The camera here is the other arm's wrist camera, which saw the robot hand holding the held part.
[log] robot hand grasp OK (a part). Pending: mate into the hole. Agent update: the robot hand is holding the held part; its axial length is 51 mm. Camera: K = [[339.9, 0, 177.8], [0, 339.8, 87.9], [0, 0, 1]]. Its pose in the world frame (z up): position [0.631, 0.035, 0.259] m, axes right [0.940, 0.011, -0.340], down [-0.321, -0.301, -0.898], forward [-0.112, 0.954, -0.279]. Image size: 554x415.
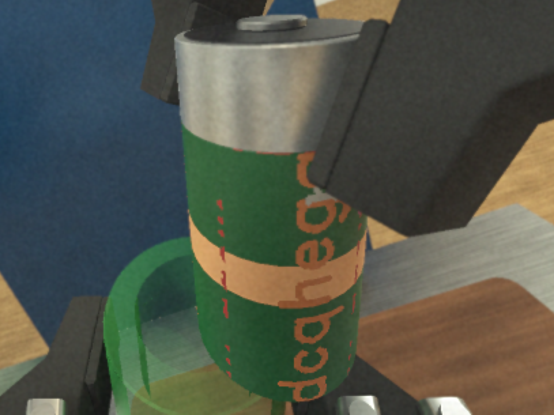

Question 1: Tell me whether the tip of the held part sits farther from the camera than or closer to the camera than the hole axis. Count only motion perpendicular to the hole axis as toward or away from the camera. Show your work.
Tip at (272, 316), hole at (196, 303)
Gap along the axis ≈ 10.4 mm
Pushed straight in, it lands at (269, 357)
Its miss has a component of 44.9 px closer to the camera
Scale that way ≈ 4.96 px/mm
Offset = 44.9 / 4.96 = 9.1 mm
Answer: closer
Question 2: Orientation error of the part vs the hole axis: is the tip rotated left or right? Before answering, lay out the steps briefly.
Tip at (272, 316)
50 mm back along its center line: (270, 27)
If it were straight, that would be at (291, 30)
The difference has a component of 17.9 px left
At about 8.0 px/mm, that's 17.9 / 8.0 = 2.2 mm
Its rear end leans asin(2.2 / 50) = 3° that way, so its tip points right
Answer: right
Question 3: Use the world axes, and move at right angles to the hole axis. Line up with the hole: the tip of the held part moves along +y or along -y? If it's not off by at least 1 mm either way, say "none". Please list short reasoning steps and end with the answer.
Move right ≈ -14.5 mm, along [0.94, -0.14, -0.30]
Move farther from the camera ≈ 9.1 mm, along [0.15, 0.99, -0.01]
y: -14.5 × -0.14 + 9.1 × 0.99 = 11.0 mm
Answer: +y
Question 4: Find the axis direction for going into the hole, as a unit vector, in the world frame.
[-0.30, 0.04, -0.95]
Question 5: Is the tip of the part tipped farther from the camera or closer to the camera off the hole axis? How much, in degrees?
3° closer
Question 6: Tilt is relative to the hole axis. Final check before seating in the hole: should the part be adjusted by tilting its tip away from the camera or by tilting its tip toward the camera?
It should be adjusted by tilting its tip 3° away from the camera.
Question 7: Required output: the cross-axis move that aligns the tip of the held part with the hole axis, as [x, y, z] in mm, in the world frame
[-12.4, 11.0, 4.3]
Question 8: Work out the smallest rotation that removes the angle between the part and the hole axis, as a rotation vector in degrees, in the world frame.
[3, 2, -1]
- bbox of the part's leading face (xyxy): [198, 260, 356, 403]
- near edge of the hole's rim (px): (188, 371)
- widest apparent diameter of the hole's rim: 125 px
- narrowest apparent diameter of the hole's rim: 117 px
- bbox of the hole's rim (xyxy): [134, 254, 259, 371]
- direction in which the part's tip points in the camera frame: [0.08, 0.96, 0.28]
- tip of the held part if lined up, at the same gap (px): (194, 266)
